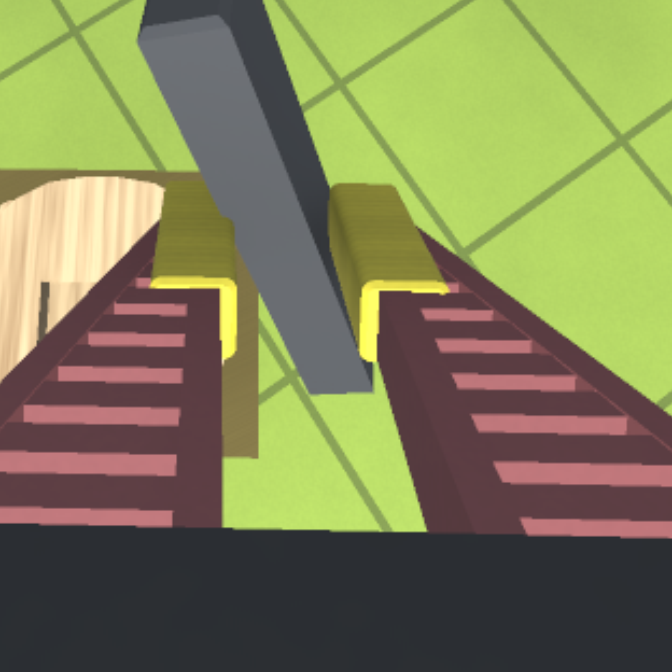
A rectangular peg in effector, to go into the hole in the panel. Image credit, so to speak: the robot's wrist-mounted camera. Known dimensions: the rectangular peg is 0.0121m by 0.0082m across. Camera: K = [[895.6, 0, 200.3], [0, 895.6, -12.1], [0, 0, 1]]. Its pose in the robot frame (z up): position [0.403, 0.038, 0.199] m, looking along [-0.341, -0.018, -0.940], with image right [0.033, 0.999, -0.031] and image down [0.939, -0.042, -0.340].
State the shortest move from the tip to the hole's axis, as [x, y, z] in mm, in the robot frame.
[-3.9, -38.4, 0.0]
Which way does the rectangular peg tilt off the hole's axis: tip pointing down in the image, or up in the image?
Down
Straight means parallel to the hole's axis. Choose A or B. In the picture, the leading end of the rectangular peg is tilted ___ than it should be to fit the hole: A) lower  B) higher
A
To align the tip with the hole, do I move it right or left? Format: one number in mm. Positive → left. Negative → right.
39
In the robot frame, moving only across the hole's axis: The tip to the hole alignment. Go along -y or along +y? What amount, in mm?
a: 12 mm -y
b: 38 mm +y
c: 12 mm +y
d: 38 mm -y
d
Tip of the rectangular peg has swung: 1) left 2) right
2
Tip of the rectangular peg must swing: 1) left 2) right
1
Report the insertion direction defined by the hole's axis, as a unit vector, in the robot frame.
[0.00, 0.00, -1.00]
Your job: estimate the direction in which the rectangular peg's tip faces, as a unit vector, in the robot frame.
[0.50, 0.26, -0.82]
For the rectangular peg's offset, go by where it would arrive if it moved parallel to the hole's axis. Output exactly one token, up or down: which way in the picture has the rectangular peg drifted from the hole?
down
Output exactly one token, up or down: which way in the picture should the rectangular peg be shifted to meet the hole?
up
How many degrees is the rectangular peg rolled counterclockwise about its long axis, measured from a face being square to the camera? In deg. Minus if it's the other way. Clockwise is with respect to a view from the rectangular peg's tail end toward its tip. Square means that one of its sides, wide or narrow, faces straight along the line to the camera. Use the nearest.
-20.9
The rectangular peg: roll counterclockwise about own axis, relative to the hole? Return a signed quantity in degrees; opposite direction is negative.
0.0
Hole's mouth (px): [67, 327]
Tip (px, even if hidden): [342, 350]
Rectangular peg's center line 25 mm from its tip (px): [296, 240]
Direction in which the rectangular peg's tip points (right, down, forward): [0.30, 0.74, 0.60]
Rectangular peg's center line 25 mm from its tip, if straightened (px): [370, 360]
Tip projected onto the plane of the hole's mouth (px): [330, 346]
